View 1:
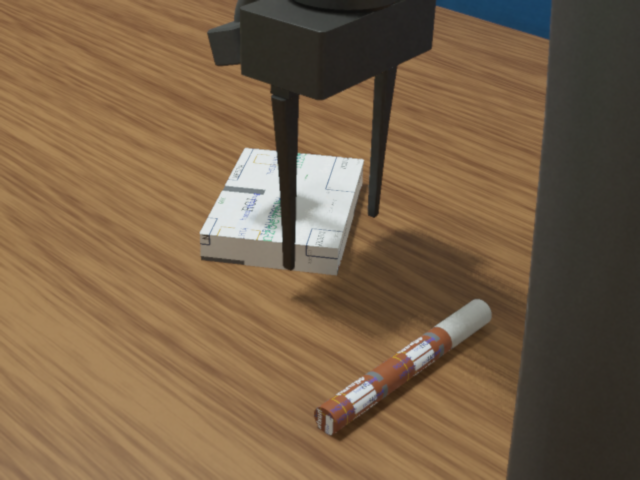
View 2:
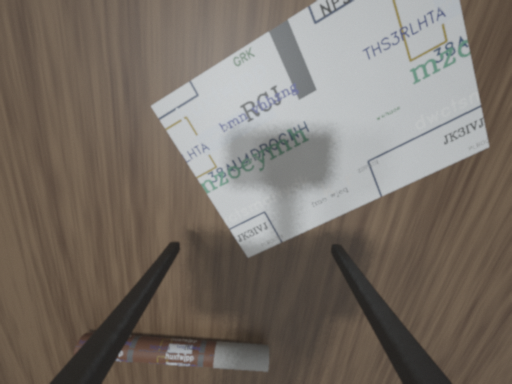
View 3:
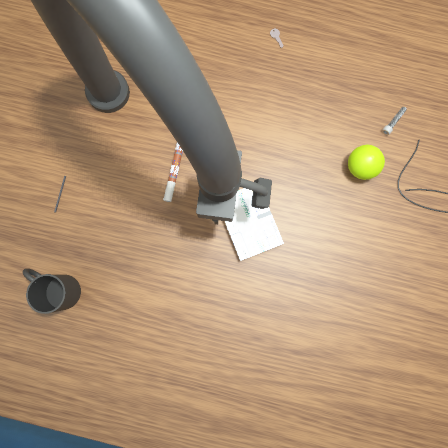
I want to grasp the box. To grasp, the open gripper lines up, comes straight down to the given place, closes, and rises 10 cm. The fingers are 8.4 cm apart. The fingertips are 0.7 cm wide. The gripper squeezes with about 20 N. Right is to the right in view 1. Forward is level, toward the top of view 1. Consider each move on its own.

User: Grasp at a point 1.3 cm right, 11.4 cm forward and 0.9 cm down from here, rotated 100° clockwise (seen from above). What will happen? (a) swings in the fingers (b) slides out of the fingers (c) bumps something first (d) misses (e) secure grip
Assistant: b

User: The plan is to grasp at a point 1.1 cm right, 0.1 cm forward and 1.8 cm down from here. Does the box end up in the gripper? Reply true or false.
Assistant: false

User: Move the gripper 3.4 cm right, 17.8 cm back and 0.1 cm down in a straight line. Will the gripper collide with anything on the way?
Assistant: No.
